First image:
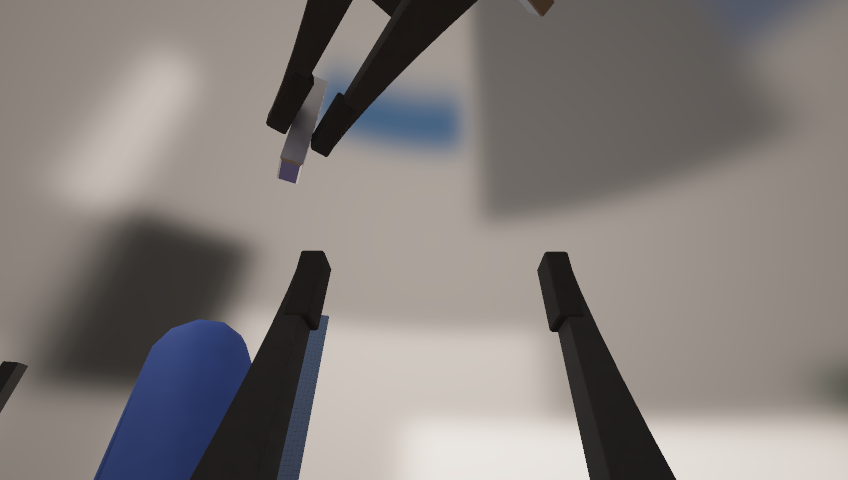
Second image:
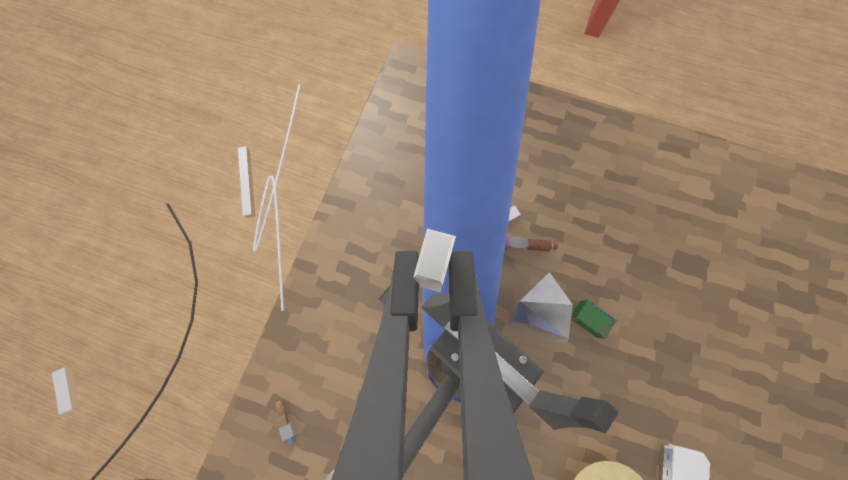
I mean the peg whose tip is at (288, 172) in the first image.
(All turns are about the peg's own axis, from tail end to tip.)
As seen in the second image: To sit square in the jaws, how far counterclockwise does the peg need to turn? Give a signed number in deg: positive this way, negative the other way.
15
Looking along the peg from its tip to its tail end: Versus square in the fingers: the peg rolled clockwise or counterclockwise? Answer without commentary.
Counterclockwise
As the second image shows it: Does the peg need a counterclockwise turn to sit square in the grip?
Yes
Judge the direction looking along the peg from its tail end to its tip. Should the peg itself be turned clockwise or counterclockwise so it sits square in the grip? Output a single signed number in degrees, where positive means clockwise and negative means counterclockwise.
-15
